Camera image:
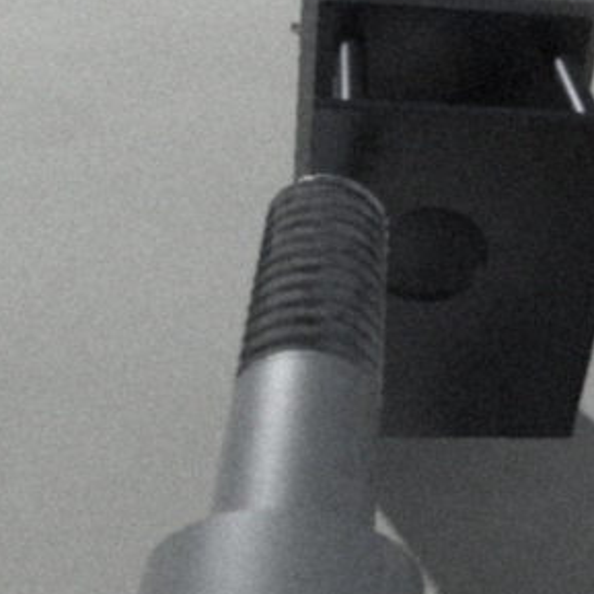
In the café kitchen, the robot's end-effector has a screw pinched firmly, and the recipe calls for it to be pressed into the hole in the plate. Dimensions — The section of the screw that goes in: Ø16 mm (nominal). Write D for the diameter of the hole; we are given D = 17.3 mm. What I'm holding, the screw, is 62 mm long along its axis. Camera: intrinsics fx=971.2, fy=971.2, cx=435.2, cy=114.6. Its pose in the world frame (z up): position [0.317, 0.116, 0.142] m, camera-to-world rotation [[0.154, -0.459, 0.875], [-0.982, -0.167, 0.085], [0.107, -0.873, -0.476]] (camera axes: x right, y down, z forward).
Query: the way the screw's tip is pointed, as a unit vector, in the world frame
[0.98, 0.18, 0.12]
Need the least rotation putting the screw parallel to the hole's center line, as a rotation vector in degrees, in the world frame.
[-2, 7, 4]
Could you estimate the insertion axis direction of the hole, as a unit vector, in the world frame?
[0.97, 0.24, 0.00]
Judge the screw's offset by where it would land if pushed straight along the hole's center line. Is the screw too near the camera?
Yes
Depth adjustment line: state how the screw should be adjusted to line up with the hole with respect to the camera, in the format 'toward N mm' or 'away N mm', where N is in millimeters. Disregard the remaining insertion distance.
away 13.7 mm
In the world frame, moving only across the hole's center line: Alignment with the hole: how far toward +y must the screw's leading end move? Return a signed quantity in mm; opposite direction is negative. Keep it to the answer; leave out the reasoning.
-14.7
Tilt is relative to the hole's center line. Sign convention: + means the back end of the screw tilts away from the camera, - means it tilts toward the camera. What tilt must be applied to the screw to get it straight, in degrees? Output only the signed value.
-7
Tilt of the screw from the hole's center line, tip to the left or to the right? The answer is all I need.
right
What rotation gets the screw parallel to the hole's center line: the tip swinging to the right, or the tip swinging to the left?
left
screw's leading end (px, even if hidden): (327, 219)
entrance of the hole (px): (429, 256)
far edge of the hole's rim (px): (430, 303)
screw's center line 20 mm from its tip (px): (313, 340)
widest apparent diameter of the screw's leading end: 113 px
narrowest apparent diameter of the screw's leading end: 83 px
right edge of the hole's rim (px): (488, 252)
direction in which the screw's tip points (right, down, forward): [-0.01, -0.59, 0.81]
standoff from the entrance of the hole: 8.6 mm
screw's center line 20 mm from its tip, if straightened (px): (325, 324)
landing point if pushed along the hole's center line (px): (328, 183)
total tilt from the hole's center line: 8 degrees
